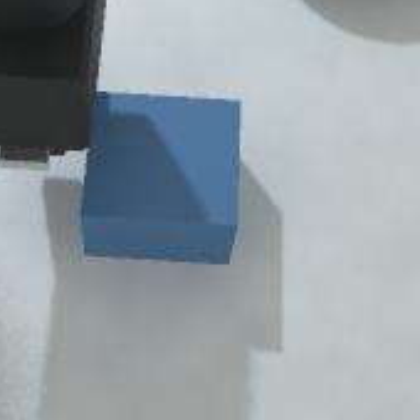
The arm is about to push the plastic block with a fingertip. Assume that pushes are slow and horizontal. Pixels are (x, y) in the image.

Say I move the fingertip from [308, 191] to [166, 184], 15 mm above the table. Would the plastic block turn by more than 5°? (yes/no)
no
